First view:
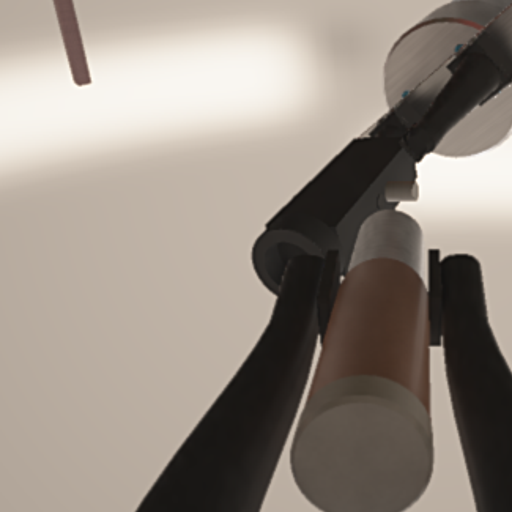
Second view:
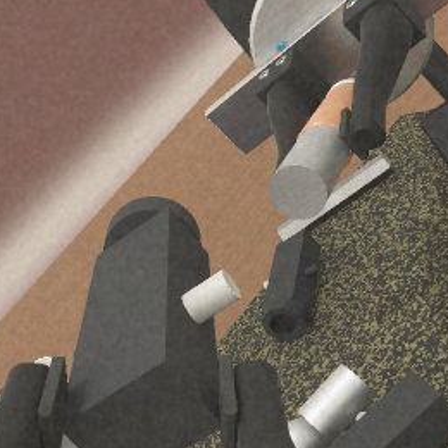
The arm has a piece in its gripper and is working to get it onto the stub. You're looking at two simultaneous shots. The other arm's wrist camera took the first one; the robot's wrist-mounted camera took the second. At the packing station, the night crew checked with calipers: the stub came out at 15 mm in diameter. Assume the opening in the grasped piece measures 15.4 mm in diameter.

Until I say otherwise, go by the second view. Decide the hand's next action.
Tilt the piece's back end 21° to the left and 4° toward the bottom of the picture, pivoting on its leading end. Shift the piece 29.8 mm to the right and 8.6 mm toward the top of the picture. Then push it straight on.
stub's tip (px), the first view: (390, 241)
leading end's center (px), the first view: (290, 267)
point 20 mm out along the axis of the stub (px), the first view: (394, 215)
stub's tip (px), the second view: (297, 192)
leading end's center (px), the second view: (153, 239)
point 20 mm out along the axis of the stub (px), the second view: (276, 227)
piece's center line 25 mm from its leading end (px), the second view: (150, 288)
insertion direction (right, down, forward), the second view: [0.39, -0.42, 0.82]
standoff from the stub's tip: 22.1 mm
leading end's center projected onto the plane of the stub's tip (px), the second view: (185, 203)
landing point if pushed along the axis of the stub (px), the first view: (272, 303)
